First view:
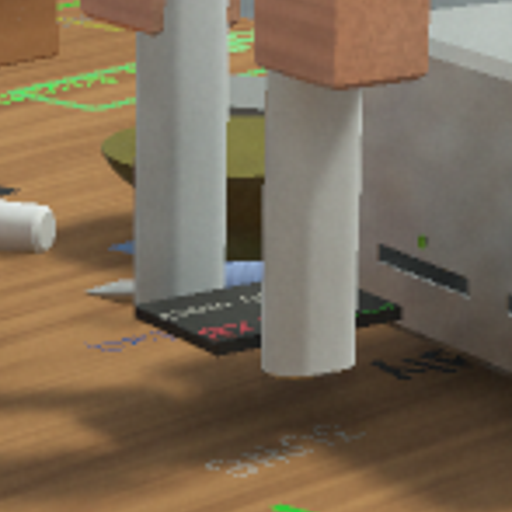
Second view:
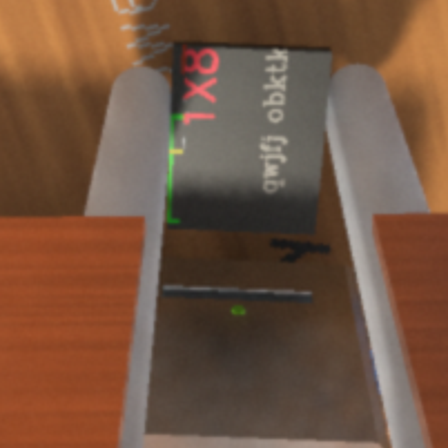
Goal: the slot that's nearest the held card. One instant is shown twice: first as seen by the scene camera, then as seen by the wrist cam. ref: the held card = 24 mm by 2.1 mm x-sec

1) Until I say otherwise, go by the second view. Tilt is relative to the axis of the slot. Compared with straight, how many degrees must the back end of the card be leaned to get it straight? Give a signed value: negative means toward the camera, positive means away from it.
-2°
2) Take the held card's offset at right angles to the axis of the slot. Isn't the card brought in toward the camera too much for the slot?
No
